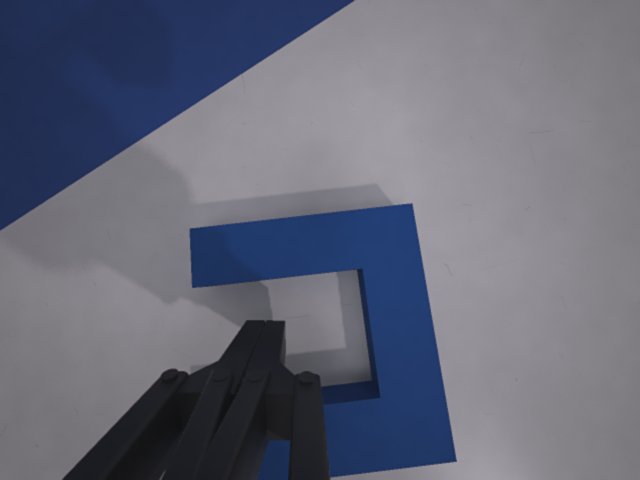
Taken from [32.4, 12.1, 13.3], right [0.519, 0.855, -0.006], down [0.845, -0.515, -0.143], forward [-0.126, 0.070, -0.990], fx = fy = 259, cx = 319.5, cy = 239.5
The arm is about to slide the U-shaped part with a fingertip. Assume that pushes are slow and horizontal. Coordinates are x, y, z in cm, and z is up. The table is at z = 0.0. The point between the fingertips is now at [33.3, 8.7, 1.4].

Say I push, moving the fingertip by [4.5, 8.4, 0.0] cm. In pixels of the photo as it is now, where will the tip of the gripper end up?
[481, 325]

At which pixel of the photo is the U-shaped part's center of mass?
[331, 331]

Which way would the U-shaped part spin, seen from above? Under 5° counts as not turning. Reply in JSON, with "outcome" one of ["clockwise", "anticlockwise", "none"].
{"outcome": "none"}

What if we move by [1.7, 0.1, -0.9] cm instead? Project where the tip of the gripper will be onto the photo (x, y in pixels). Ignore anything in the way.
[291, 363]

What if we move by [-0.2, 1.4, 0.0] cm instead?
[291, 316]

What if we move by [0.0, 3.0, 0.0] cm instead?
[324, 300]

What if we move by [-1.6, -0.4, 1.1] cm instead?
[231, 312]

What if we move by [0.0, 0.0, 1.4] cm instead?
[258, 344]
